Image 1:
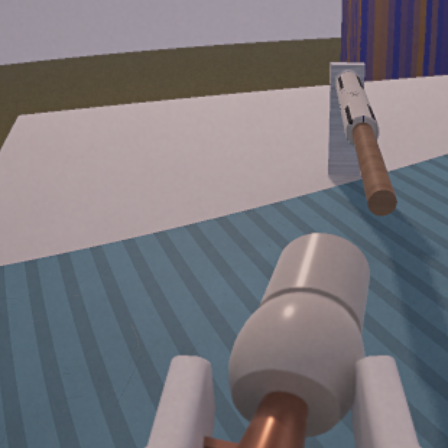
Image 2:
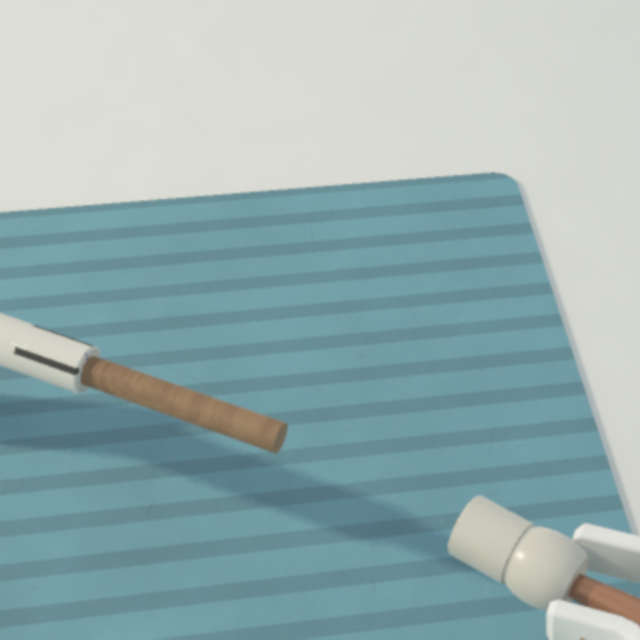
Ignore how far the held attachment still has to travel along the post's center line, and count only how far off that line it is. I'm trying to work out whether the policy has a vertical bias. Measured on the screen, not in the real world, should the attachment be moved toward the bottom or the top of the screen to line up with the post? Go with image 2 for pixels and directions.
Top

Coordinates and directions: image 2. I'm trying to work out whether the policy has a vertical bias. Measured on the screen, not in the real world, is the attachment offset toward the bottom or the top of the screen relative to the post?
Bottom

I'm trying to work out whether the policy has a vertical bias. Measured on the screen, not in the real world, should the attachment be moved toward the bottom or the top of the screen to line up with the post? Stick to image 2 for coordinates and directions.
Top

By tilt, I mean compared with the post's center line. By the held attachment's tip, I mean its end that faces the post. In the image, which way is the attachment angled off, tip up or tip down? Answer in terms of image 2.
Tip up

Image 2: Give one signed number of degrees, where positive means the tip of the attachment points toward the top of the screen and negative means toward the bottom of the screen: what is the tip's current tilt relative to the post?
8.8

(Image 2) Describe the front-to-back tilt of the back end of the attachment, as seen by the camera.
Leaning toward the camera

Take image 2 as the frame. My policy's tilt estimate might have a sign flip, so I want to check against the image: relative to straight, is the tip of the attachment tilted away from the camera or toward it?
The tip is tilted away from the camera.

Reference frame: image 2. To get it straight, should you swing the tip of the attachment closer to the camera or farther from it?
closer

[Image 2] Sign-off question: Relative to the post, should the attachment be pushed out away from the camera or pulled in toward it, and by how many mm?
Out away from the camera, 29 mm

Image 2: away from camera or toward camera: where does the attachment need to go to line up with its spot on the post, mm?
away from camera, 29 mm

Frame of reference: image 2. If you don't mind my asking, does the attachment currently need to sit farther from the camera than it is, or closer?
farther
